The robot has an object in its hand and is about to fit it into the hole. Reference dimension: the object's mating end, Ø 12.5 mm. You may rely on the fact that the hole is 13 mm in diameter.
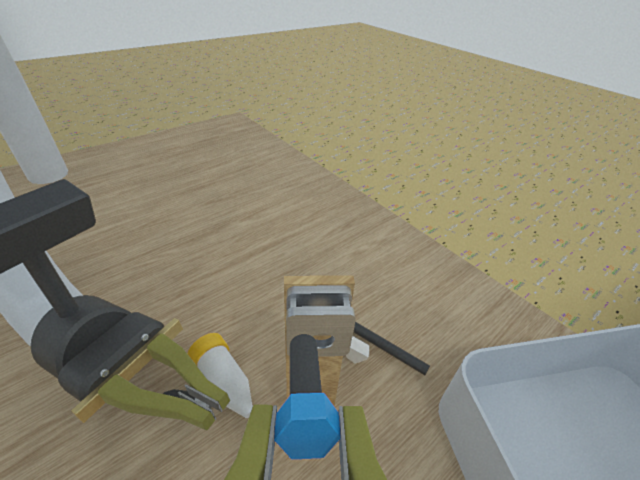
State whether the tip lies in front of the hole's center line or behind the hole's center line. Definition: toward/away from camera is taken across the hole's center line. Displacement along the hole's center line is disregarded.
In front
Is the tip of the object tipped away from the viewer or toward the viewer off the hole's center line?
Away
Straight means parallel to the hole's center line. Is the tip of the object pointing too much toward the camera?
No
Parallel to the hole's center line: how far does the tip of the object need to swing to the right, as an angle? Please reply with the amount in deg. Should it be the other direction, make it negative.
2
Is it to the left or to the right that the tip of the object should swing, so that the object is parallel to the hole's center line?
Right
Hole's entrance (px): (322, 341)
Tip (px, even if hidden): (303, 343)
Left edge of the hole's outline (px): (309, 341)
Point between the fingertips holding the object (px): (307, 415)
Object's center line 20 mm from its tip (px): (304, 376)
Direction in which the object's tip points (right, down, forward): [-0.08, -0.40, 0.91]
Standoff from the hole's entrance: 14 mm
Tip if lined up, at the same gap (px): (323, 366)
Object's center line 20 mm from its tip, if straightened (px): (304, 385)
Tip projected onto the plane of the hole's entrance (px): (302, 317)
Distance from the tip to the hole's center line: 23 mm
